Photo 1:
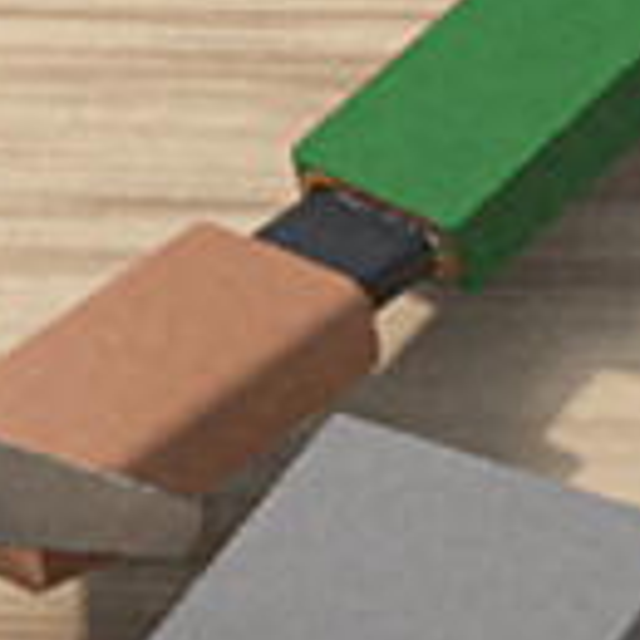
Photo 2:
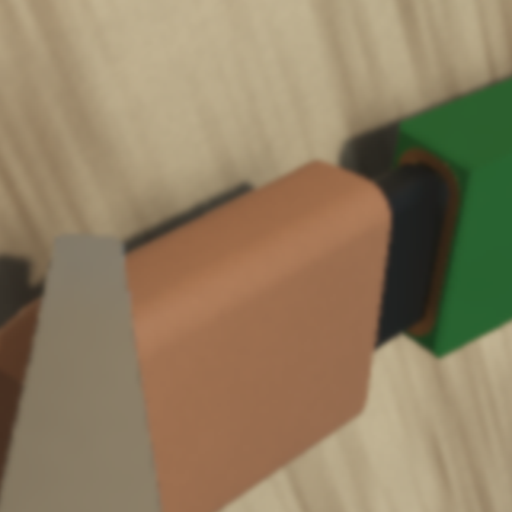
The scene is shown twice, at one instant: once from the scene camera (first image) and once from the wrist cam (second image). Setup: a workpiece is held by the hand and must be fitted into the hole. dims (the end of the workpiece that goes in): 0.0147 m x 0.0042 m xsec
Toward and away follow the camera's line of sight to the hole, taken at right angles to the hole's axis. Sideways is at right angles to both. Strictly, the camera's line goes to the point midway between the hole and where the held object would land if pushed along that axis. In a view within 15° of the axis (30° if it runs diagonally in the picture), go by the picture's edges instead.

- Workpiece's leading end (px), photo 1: (375, 229)
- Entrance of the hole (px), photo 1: (378, 224)
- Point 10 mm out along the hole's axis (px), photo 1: (300, 295)
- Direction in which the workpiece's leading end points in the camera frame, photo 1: [0.55, -0.48, 0.68]
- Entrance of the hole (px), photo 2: (416, 243)
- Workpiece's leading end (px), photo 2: (411, 244)
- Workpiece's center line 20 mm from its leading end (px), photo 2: (259, 334)
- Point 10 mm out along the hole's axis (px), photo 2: (332, 282)
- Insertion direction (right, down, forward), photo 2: [0.76, -0.23, 0.60]
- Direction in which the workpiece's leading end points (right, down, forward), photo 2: [0.68, -0.25, 0.69]
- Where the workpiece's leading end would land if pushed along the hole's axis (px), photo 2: (415, 242)
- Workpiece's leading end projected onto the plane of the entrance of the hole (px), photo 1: (378, 225)

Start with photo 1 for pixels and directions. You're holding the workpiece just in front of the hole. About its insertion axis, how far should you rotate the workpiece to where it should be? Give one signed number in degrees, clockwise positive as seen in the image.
+4.2°

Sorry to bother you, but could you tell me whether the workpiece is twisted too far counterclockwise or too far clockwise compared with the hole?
Counterclockwise

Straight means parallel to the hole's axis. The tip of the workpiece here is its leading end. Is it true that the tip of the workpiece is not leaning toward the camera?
Yes

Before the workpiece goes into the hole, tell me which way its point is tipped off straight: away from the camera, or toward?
Away

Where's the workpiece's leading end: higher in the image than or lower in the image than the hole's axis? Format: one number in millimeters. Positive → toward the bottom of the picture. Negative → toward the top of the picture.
0.1

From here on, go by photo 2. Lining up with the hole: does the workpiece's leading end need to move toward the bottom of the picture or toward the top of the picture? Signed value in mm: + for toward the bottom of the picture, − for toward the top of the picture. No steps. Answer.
0.1

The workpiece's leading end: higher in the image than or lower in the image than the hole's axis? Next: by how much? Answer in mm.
0.1 mm higher
